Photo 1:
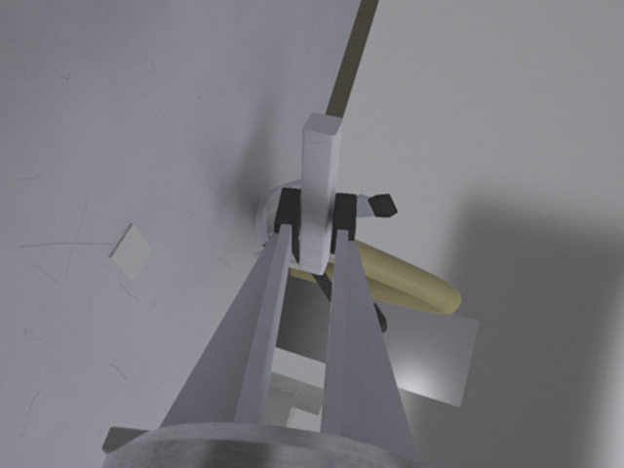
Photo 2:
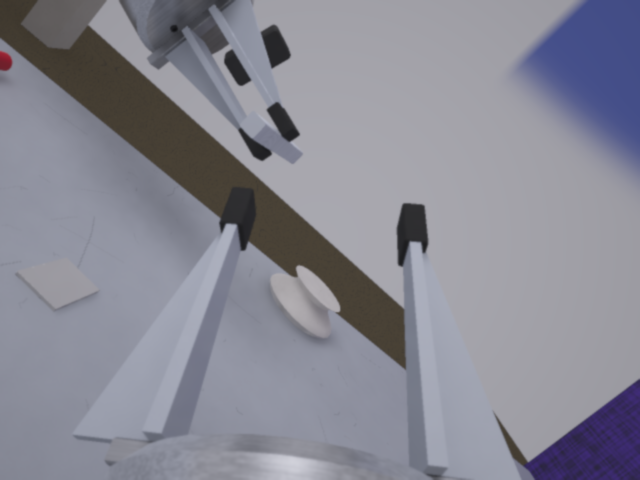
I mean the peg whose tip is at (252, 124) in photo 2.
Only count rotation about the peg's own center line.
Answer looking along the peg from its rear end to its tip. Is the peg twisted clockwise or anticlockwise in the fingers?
clockwise
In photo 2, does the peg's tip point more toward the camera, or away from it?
toward
